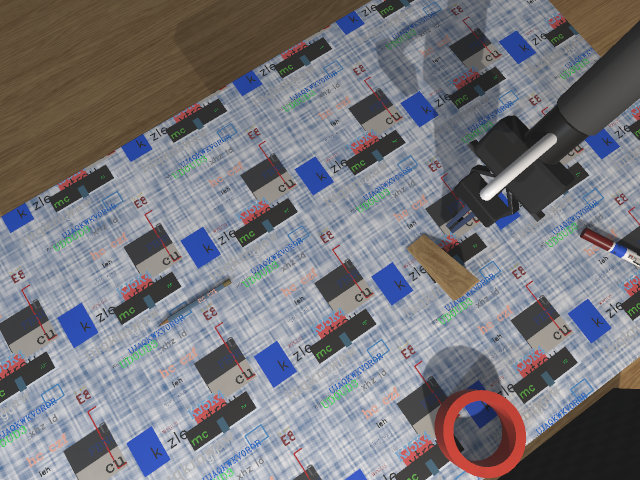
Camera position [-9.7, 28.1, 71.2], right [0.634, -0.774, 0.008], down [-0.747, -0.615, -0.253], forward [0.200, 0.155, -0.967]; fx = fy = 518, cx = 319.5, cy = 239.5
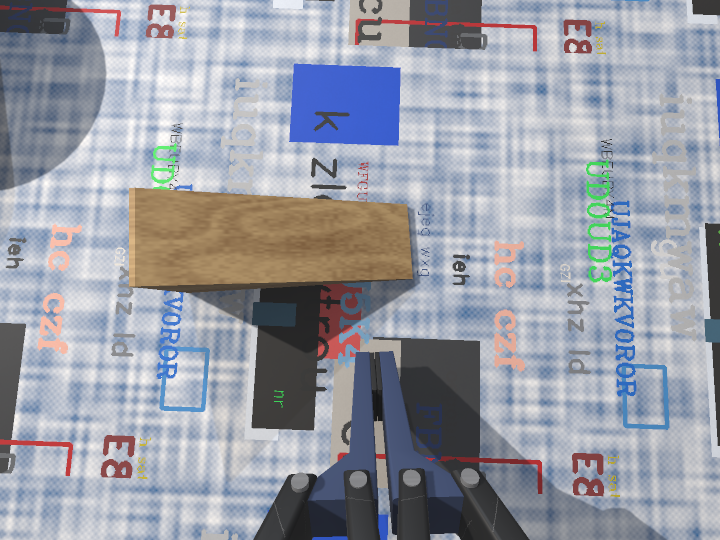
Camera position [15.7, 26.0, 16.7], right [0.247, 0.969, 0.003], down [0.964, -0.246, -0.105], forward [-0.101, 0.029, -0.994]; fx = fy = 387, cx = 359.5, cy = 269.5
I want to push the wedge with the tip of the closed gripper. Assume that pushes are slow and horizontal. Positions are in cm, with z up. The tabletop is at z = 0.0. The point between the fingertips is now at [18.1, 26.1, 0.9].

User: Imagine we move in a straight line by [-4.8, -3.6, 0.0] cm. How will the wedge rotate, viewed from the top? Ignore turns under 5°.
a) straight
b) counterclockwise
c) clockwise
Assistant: a
